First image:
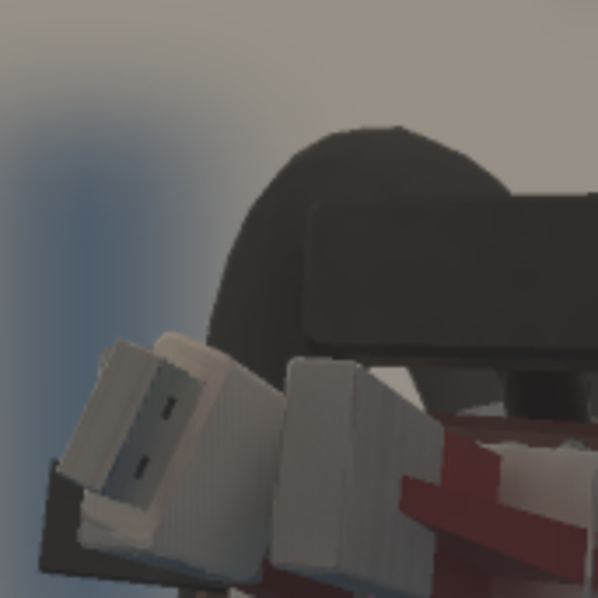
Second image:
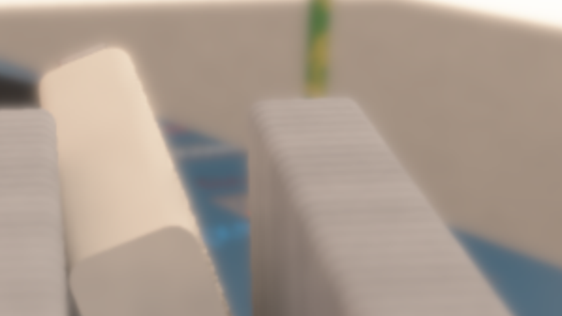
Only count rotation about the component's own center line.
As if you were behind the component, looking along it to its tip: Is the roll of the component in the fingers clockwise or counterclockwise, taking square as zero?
Counterclockwise

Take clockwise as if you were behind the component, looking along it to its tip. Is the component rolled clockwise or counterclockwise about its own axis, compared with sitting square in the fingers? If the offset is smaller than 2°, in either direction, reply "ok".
Counterclockwise

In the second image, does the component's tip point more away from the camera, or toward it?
Away
